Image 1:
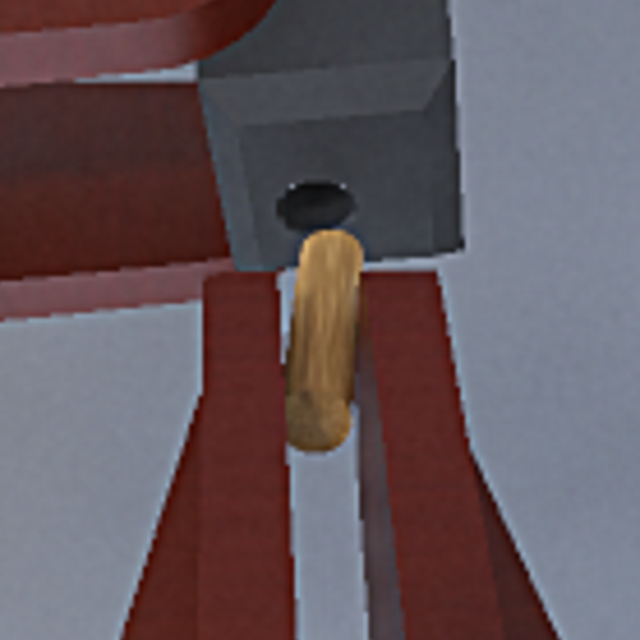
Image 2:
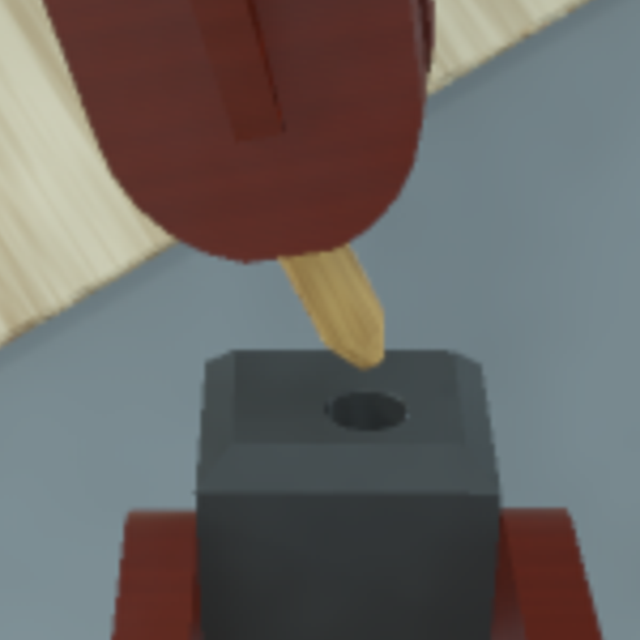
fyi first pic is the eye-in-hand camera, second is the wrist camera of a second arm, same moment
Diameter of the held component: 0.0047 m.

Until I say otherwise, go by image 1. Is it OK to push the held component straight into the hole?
Not yet. Tilt the held component's rear end 4° right and 26° away from the camera, pivoting on its leading end. Move the held component 1.2 mm left. Then guide it straight in.
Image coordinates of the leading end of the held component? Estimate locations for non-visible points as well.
(333, 243)
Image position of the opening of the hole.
(315, 209)
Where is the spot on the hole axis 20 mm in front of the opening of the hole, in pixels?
(327, 425)
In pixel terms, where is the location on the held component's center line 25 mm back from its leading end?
(316, 402)
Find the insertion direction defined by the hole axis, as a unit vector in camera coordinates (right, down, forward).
[-0.06, -0.84, 0.54]
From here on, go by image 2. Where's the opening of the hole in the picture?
(367, 408)
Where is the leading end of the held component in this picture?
(370, 358)
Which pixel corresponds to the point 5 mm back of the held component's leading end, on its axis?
(340, 301)
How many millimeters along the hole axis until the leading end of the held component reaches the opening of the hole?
3.4 mm
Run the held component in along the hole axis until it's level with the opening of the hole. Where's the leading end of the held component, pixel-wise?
(369, 400)
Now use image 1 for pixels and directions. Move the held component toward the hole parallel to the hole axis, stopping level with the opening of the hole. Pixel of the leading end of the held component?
(331, 209)
